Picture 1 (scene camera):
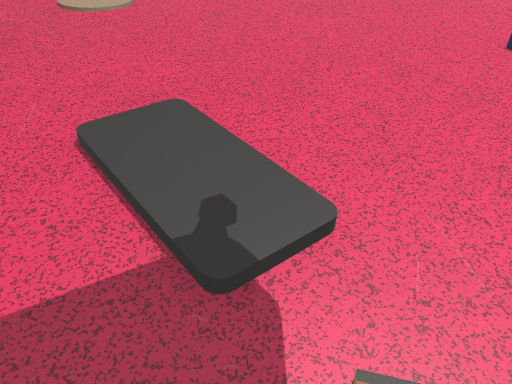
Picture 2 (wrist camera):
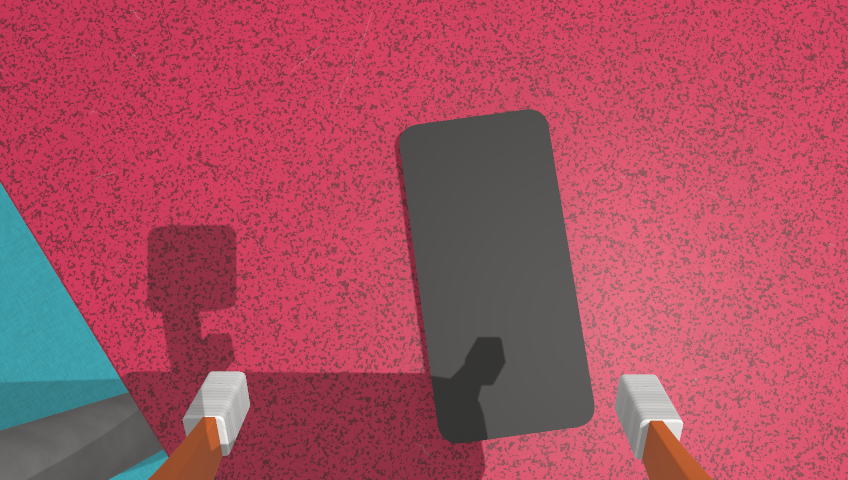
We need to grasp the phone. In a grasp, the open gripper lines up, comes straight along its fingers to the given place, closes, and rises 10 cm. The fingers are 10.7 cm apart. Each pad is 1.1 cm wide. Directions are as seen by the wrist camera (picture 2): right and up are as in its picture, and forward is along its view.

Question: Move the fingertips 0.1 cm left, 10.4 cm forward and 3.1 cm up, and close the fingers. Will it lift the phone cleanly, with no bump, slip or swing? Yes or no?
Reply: No

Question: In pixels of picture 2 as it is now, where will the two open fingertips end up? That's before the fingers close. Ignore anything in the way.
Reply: (314, 267) and (541, 268)

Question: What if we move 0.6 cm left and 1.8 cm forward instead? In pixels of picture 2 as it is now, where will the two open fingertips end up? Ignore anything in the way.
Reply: (247, 375) and (579, 377)

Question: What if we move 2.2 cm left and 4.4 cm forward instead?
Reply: (226, 358) and (517, 360)
